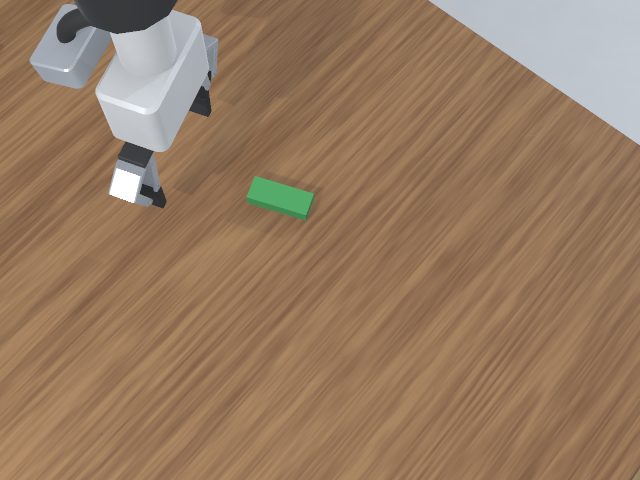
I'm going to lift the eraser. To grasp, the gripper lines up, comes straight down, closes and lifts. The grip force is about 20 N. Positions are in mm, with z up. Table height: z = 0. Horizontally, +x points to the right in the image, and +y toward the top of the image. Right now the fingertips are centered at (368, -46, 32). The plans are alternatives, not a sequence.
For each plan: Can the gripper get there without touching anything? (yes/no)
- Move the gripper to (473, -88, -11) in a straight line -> no
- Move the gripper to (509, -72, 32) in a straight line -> yes
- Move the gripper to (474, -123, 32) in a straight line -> yes
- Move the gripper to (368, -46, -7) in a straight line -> no
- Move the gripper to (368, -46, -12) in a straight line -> no
